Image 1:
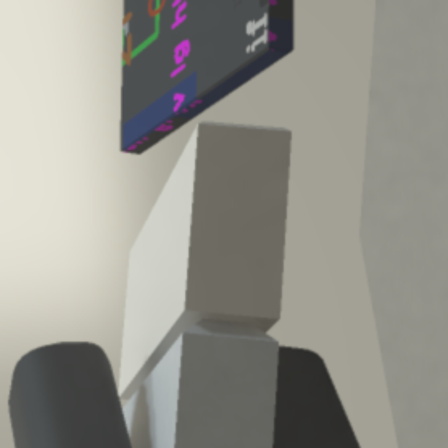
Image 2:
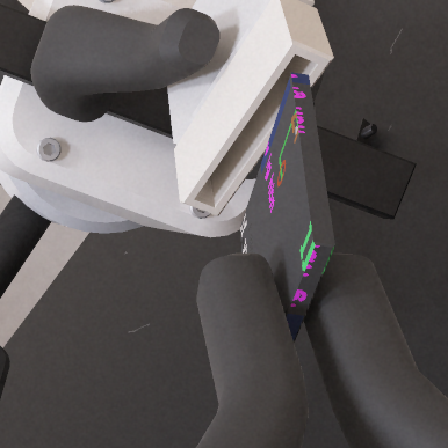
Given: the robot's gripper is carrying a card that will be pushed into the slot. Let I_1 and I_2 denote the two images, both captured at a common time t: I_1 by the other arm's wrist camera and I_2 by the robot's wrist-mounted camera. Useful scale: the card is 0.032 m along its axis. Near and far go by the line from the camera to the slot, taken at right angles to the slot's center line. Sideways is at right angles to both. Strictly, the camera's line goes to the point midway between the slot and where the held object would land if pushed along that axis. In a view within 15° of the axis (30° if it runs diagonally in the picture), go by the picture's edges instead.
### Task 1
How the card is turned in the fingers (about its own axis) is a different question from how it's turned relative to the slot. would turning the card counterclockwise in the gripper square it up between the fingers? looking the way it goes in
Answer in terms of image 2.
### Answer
yes
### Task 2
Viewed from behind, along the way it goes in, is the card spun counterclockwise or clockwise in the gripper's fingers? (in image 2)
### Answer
clockwise
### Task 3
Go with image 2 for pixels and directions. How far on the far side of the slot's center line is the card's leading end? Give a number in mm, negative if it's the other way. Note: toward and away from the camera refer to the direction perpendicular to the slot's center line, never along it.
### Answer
-2.3
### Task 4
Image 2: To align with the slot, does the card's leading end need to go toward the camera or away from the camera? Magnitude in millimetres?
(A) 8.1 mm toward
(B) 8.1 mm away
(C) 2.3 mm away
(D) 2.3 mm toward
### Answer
C
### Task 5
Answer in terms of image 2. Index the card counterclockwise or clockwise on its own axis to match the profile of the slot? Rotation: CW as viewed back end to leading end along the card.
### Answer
clockwise
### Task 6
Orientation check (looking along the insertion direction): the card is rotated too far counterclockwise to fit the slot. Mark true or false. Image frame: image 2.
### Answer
True
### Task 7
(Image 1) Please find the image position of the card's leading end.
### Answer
(198, 107)
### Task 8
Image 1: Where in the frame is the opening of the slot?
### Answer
(200, 194)
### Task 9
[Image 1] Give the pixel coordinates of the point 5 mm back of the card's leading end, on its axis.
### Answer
(199, 49)
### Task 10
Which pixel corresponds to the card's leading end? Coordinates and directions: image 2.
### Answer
(272, 154)
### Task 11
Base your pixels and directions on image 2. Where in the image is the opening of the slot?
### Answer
(252, 135)
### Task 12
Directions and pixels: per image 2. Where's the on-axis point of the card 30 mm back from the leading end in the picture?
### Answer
(287, 317)
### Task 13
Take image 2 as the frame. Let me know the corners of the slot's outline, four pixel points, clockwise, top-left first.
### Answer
(295, 54), (318, 64), (214, 207), (193, 199)
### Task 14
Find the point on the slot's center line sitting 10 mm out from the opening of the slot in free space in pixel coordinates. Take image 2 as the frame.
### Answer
(261, 179)
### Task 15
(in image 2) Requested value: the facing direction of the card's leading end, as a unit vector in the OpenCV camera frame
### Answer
[0.14, -0.69, 0.71]
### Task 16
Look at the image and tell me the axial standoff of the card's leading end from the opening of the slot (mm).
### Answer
8.6 mm
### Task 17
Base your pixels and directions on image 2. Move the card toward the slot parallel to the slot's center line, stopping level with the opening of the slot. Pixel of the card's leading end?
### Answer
(263, 118)
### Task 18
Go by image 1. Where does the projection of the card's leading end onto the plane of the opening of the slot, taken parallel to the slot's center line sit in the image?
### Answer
(190, 207)
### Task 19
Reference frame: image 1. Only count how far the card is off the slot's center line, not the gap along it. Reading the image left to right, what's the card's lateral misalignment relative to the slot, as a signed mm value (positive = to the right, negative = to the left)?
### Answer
-0.7 mm
